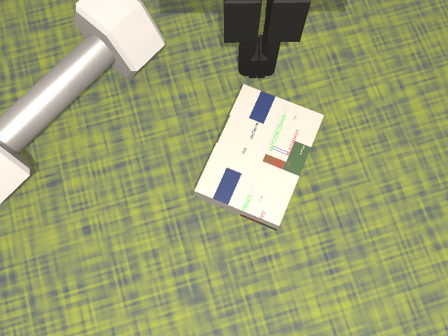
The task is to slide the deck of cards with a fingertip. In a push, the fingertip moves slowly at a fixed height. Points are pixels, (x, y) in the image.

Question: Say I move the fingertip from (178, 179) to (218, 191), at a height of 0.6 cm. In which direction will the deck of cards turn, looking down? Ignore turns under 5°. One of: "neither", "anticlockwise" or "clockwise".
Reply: anticlockwise
